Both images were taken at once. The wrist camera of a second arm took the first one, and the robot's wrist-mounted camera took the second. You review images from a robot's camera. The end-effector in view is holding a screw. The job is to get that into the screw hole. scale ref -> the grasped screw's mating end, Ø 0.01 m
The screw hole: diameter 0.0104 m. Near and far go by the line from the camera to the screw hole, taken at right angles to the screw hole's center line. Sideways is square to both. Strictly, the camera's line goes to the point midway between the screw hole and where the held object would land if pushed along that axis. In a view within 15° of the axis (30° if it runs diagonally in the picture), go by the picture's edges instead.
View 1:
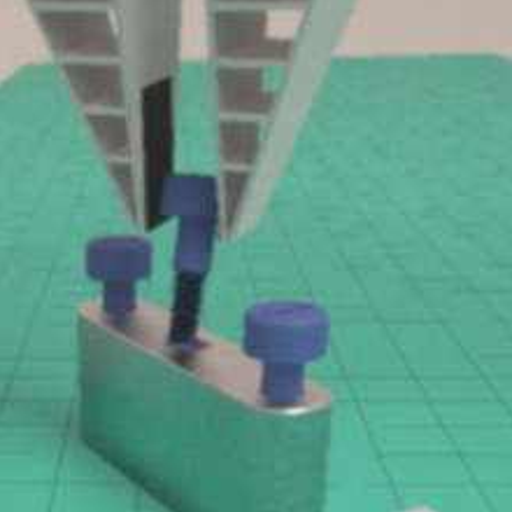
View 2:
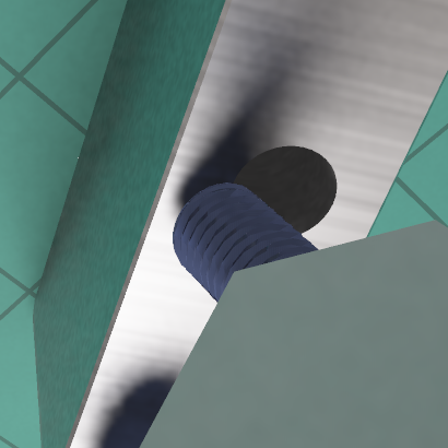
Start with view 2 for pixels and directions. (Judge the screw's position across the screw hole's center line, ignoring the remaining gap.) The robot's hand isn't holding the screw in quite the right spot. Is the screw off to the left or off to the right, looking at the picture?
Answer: It's off to the left.

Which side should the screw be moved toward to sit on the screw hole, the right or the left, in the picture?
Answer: right

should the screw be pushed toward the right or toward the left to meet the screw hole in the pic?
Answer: toward the right

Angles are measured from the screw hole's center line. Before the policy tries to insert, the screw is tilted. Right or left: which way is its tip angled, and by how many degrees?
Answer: Left, 17 degrees

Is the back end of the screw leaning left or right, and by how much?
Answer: Right, 17°
